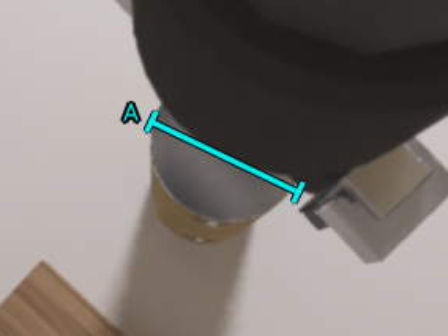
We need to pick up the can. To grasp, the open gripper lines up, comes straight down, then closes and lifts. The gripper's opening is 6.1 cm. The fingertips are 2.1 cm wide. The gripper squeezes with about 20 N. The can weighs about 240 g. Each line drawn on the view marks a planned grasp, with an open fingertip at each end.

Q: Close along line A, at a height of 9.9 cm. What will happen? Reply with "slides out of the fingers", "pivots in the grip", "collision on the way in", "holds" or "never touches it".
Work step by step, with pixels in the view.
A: Open fingertips: [151, 121] and [298, 192]
Way in: clear.
The fingers overlap it by 3.5 cm from their tips.
Width at the pads: 5.2 cm
Once gripped, the pads press on it head-on.
Weight: about 240 g
Center of mass: [215, 170], 0.1 cm horizontally from the middle of where it's gripped
The pads can hold that.
Answer: holds
